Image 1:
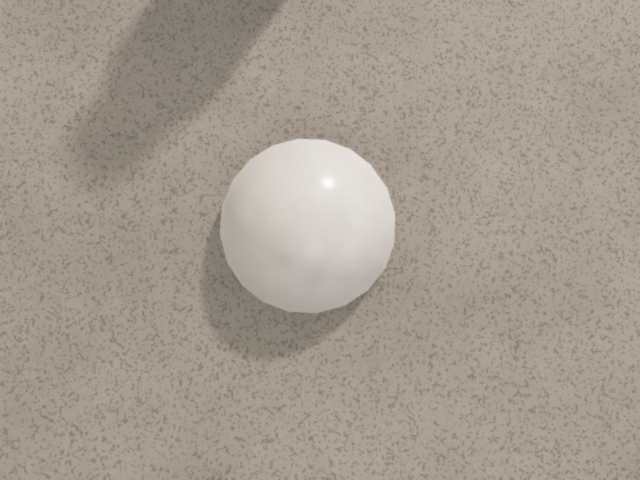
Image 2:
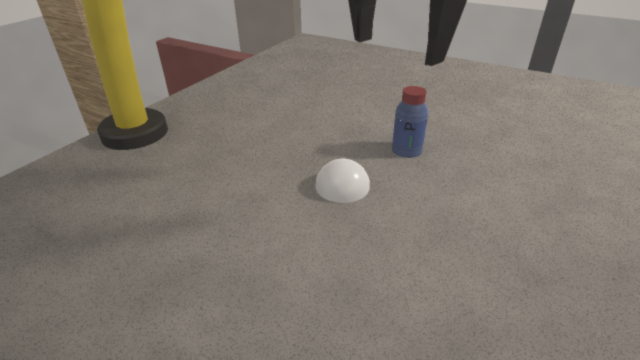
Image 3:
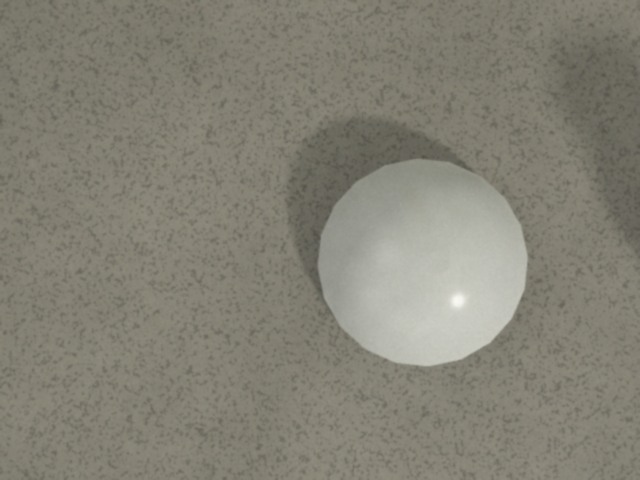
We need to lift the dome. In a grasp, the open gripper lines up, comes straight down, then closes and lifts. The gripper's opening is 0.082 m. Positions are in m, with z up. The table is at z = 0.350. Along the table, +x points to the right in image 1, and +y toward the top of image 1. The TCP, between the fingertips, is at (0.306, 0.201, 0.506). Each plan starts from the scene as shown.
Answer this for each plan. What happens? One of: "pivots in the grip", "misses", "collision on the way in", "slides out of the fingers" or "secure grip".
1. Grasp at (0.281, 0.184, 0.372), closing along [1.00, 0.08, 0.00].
slides out of the fingers
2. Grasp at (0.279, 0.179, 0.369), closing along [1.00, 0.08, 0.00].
slides out of the fingers
